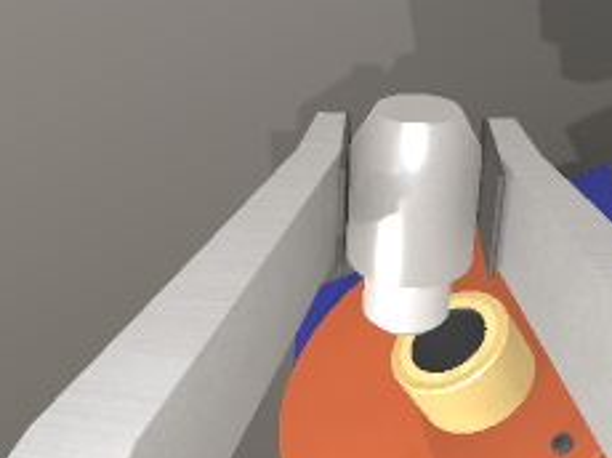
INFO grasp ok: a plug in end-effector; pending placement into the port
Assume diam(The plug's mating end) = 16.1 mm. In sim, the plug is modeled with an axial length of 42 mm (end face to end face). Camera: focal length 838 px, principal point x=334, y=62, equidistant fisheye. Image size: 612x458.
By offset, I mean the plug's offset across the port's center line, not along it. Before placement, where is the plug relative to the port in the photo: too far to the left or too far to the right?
It's too far to the left.
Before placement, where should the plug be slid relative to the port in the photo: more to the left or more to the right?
It should be slid more to the right.
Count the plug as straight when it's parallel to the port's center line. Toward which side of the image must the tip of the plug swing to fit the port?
Right
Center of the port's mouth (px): x=447, y=339
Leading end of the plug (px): x=405, y=318
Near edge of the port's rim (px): x=465, y=362
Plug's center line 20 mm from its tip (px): x=411, y=226
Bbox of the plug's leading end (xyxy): [375, 302, 434, 335]
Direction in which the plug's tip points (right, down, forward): [-0.02, 0.96, 0.29]
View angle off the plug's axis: 56 degrees
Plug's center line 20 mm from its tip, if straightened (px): x=354, y=248
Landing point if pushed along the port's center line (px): x=429, y=351
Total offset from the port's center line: 4.3 mm
